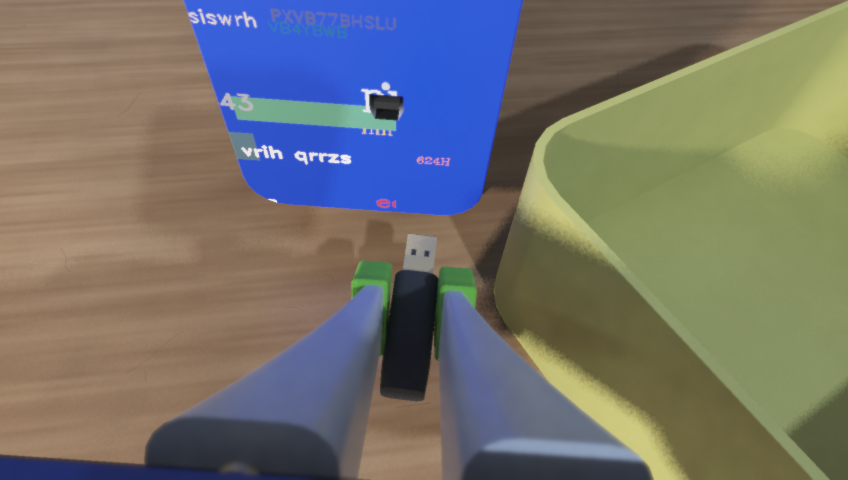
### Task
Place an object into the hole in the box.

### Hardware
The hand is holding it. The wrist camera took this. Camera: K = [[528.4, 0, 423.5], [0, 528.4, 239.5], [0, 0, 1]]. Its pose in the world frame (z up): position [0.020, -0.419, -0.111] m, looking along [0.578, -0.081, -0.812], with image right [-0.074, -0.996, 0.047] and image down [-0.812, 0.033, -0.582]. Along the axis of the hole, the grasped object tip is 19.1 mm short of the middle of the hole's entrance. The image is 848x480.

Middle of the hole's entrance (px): (386, 107)
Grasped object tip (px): (422, 241)
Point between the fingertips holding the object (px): (413, 299)
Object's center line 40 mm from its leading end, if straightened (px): (412, 379)
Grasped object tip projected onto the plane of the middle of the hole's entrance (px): (425, 189)
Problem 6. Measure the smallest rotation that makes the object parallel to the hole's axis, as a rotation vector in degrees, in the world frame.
[1, 6, 3]
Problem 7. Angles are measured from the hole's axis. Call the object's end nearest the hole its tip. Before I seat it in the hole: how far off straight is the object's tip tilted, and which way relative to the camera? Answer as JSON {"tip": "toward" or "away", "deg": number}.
{"tip": "toward", "deg": 6}
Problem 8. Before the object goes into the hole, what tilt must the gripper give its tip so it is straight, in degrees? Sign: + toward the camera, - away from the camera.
-6°
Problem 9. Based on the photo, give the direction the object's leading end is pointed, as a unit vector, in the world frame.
[0.98, -0.18, 0.10]
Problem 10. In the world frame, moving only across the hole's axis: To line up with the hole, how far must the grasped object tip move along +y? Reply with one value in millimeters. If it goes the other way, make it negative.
11.4
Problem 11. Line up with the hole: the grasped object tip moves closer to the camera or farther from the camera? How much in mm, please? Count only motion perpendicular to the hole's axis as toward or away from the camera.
Closer, 29.6 mm
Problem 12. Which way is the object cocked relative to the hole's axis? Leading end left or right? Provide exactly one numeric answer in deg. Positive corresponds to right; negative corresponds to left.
3
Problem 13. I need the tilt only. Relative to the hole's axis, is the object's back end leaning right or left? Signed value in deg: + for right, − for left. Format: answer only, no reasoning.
-3
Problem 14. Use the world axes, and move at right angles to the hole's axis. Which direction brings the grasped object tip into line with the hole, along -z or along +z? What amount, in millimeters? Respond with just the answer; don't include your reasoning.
+z, 30.2 mm
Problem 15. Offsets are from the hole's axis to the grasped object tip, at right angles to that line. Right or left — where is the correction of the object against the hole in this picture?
Left
